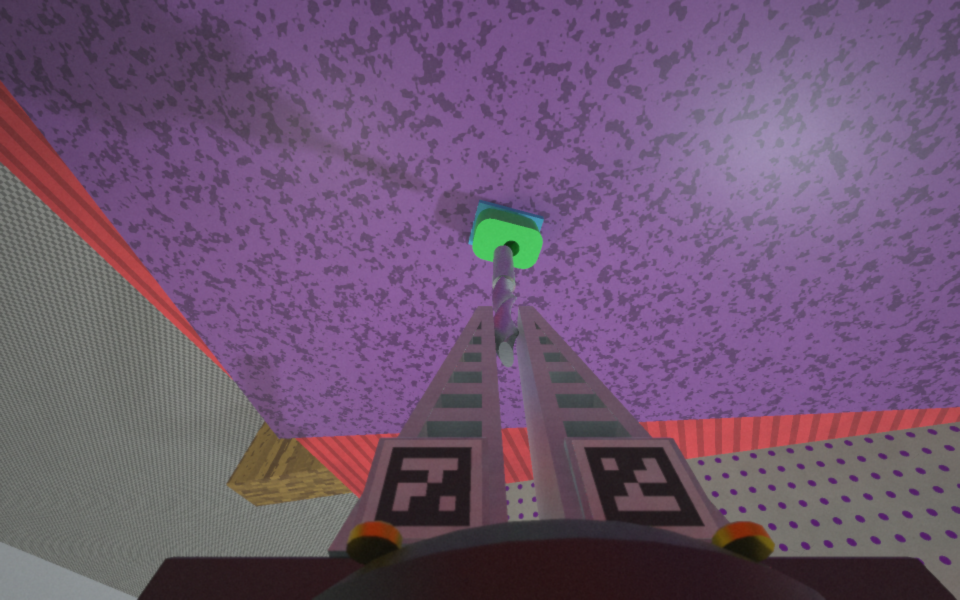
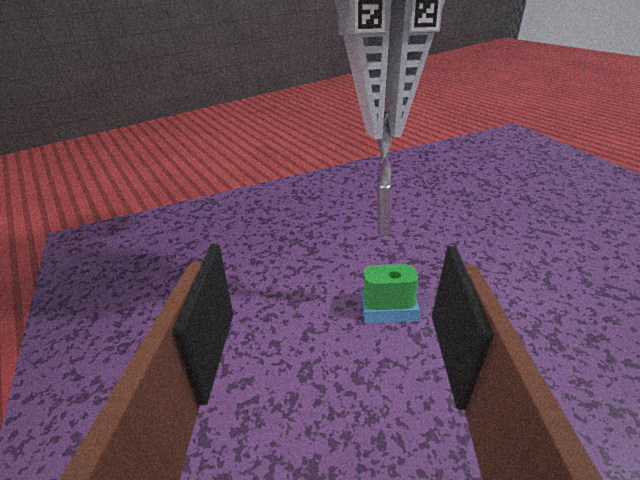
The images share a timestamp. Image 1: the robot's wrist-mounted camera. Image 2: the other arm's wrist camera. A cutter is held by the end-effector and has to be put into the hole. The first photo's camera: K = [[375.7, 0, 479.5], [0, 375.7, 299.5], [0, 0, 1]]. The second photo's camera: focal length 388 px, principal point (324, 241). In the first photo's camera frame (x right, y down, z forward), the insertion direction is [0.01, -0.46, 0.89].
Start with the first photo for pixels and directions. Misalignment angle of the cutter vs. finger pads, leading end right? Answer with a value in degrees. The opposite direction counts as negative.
2

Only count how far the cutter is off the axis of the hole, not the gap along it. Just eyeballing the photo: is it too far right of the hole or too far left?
It's too far left.

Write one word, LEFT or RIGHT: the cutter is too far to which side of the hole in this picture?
LEFT

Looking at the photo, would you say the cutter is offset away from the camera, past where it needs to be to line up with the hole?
No

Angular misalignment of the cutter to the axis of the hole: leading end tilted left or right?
Right

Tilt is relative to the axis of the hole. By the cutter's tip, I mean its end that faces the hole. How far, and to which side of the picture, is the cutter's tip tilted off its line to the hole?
2° to the right
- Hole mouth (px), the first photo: (511, 248)
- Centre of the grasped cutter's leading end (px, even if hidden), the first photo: (502, 253)
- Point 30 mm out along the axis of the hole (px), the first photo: (514, 271)
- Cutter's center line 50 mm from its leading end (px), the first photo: (504, 306)
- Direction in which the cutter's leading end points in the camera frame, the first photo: [0.04, -0.46, 0.89]
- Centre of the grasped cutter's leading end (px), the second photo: (383, 234)
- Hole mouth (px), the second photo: (394, 274)
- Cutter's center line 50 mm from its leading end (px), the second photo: (384, 159)
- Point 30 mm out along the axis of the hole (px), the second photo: (396, 235)
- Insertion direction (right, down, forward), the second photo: [0.04, 0.88, 0.47]
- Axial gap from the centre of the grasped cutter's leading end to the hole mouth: 28 mm
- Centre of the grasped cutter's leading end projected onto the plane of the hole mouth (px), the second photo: (382, 270)
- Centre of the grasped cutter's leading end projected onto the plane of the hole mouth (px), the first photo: (500, 234)
